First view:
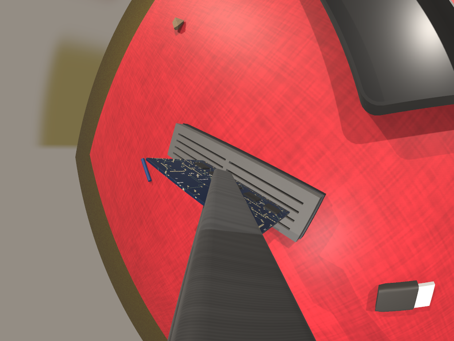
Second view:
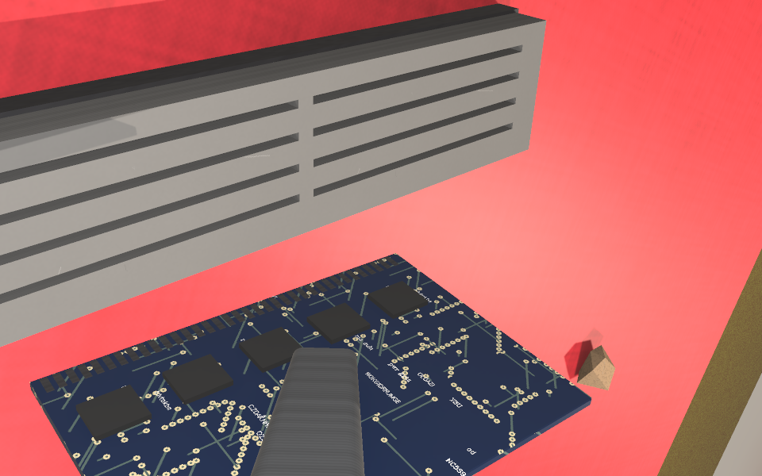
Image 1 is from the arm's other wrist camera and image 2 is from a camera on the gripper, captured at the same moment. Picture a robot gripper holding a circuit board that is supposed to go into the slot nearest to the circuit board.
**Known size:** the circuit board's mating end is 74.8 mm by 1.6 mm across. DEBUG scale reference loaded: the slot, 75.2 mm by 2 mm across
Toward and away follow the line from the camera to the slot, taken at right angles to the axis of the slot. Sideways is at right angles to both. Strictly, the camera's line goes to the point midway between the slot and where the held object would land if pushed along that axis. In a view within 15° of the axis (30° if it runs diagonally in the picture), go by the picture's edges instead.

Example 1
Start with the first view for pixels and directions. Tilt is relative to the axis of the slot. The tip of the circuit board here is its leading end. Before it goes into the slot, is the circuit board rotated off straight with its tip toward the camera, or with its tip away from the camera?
It's rotated with its tip away from the camera.
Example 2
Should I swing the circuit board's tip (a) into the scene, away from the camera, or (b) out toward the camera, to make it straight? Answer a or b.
b
